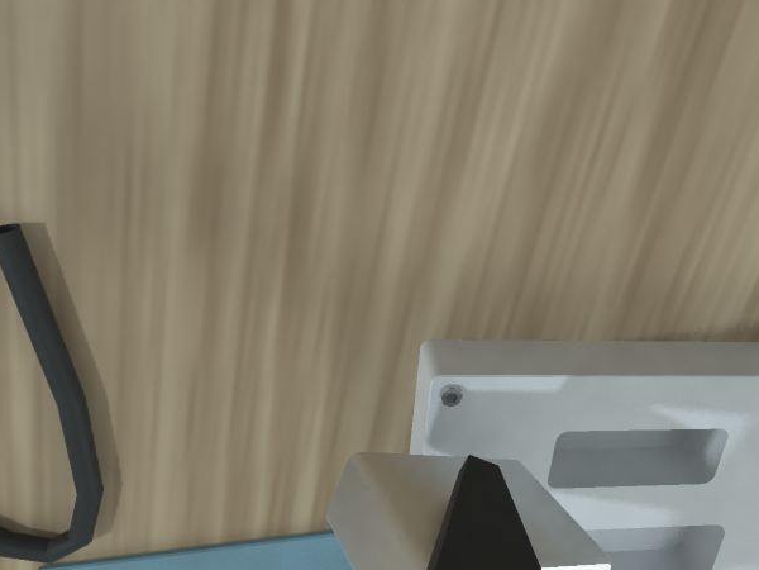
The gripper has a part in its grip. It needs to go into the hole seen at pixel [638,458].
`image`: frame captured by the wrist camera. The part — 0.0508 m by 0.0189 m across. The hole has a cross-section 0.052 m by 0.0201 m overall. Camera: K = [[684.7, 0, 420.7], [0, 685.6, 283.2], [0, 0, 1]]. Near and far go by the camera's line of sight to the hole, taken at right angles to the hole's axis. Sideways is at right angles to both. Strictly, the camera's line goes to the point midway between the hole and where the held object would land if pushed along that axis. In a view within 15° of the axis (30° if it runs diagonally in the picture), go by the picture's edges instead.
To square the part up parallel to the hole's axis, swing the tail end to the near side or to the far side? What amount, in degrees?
8 degrees to the near side

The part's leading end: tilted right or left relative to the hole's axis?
left

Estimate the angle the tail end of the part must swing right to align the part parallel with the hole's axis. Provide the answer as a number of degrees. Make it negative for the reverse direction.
-17

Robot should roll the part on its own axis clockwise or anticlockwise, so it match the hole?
anticlockwise

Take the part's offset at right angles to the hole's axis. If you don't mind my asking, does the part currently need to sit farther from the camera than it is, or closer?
farther

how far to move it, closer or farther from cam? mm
farther, 38 mm
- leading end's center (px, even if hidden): (428, 486)
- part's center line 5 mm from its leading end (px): (438, 500)
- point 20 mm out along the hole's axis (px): (671, 509)
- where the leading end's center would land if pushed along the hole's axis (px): (418, 438)
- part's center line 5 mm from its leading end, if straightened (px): (432, 501)
